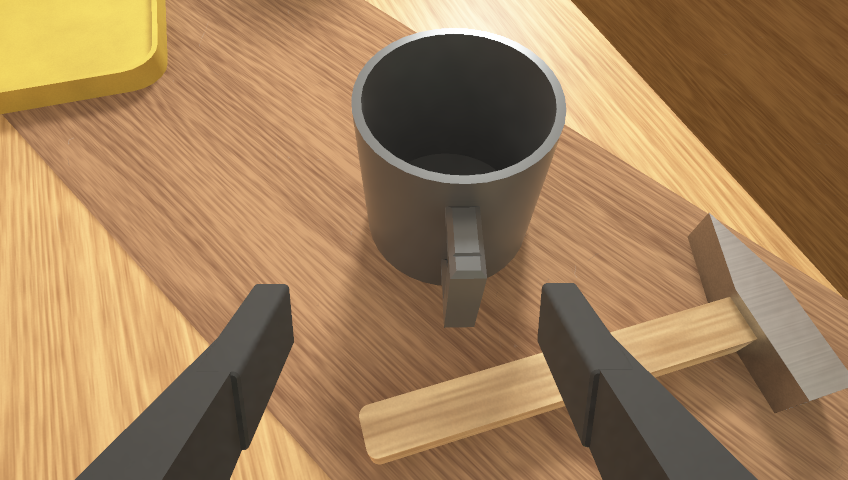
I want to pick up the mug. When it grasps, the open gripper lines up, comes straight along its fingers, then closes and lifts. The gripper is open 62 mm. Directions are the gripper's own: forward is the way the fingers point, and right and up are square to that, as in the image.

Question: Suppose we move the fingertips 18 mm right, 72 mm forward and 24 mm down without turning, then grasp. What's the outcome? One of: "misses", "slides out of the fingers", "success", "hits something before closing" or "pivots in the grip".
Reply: success

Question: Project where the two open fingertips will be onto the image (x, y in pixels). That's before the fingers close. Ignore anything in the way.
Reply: (383, 283) and (538, 282)
